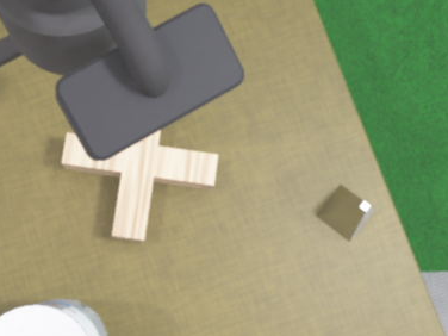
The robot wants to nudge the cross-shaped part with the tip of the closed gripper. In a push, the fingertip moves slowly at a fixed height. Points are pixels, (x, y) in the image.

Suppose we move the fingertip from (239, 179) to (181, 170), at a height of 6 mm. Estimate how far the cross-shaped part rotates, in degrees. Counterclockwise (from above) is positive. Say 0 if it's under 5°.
0

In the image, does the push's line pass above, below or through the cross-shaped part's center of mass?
Through it

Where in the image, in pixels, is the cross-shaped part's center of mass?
(140, 162)

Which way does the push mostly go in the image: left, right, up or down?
left
